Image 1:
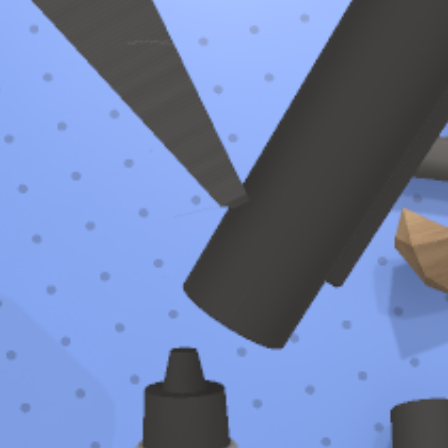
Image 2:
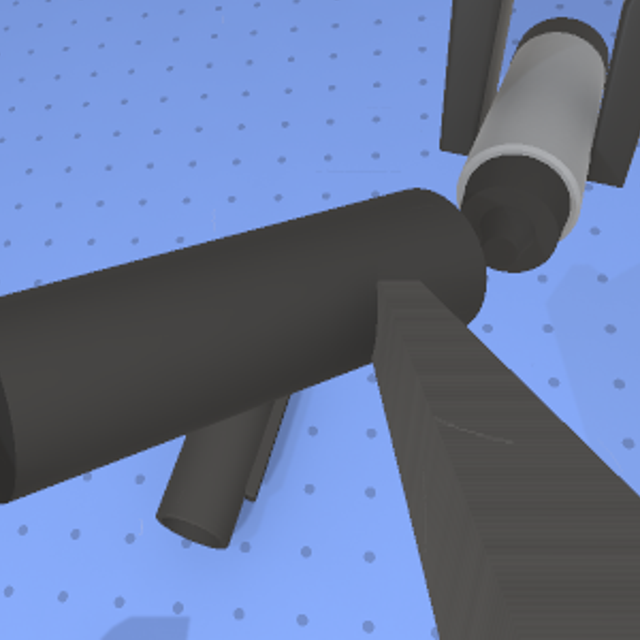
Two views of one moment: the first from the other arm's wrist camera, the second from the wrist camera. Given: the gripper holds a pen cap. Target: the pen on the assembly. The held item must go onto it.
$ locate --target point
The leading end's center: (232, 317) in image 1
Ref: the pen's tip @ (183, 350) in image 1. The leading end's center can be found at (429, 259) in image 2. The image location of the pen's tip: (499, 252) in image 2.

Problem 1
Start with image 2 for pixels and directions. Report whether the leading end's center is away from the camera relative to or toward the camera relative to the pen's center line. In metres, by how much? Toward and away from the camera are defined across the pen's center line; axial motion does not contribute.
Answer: away, 0.0016 m
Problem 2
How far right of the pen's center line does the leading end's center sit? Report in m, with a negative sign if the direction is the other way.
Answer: -0.0069
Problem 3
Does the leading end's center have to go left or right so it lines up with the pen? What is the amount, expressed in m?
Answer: right, 0.0069 m
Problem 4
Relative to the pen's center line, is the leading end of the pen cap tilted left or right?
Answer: right
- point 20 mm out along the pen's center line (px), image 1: (179, 206)
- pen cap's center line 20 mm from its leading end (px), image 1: (309, 193)
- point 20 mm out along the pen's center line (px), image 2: (469, 348)
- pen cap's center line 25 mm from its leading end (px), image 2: (255, 315)
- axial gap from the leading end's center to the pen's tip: 0.0045 m
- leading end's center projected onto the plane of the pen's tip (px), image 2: (437, 241)
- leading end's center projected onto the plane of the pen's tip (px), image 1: (233, 348)
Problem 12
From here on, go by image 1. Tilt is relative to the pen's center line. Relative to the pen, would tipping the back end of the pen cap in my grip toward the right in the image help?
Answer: No
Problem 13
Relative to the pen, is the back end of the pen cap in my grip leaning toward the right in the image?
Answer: Yes
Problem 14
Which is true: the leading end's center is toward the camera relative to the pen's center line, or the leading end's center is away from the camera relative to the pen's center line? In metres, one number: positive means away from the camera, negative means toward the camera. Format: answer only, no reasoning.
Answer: 0.0004
